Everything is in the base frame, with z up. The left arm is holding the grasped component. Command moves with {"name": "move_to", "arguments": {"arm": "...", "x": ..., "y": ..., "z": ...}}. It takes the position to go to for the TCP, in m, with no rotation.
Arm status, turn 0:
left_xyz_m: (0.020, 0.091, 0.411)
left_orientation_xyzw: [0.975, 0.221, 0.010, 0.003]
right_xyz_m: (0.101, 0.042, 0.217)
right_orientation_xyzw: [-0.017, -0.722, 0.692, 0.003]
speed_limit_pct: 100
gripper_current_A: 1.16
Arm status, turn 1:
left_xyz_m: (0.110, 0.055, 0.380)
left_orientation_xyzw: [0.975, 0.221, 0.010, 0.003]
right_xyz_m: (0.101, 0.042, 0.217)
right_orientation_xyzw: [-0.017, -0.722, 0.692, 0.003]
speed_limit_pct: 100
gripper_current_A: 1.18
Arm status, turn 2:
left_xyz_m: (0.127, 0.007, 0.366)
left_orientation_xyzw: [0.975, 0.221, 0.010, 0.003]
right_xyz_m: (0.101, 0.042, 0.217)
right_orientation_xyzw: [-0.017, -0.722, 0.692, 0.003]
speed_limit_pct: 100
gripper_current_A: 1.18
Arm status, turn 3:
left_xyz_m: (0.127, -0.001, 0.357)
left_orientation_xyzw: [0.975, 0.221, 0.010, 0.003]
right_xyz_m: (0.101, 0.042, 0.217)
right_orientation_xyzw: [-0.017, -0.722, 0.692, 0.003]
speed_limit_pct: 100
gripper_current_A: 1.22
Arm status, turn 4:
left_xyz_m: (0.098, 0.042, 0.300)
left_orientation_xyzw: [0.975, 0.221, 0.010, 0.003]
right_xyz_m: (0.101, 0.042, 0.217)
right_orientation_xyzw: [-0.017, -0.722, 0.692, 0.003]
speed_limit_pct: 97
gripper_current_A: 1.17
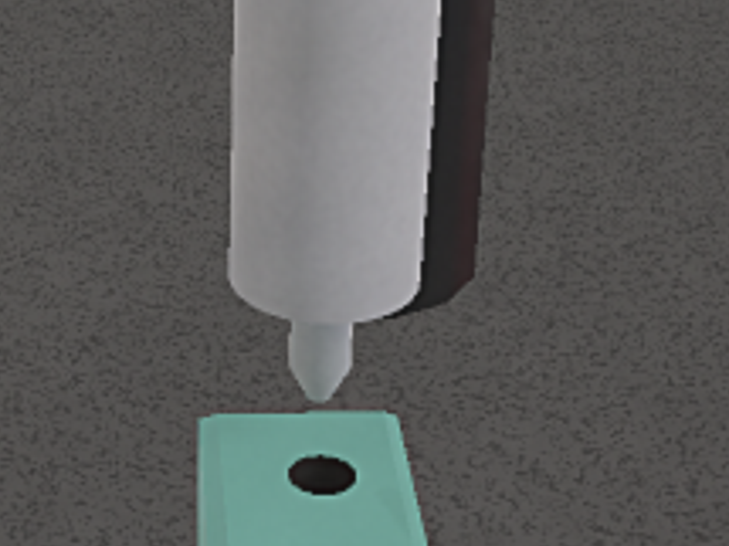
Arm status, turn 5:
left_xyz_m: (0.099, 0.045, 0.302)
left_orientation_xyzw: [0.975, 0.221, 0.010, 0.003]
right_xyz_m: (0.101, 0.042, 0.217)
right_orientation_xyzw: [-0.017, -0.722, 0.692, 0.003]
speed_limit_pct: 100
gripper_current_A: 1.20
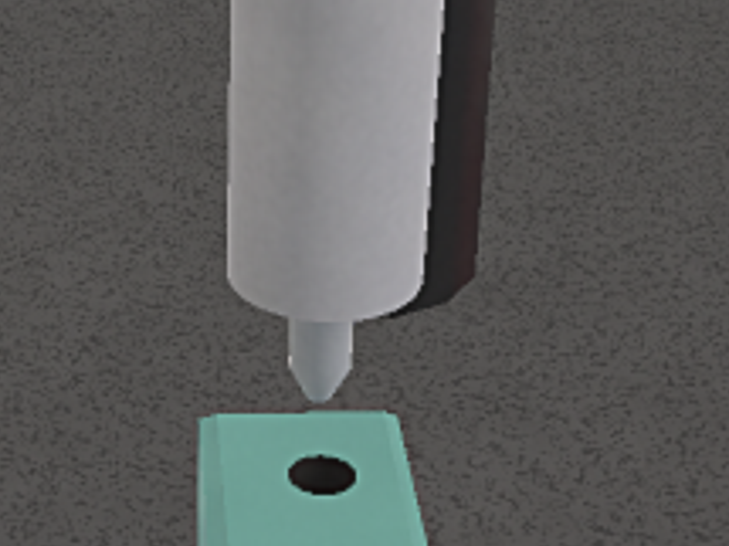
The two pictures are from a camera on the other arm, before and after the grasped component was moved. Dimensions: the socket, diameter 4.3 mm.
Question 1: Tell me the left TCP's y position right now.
0.045 m

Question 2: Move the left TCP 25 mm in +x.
{"name": "move_to", "arguments": {"arm": "left", "x": 0.124, "y": 0.045, "z": 0.302}}
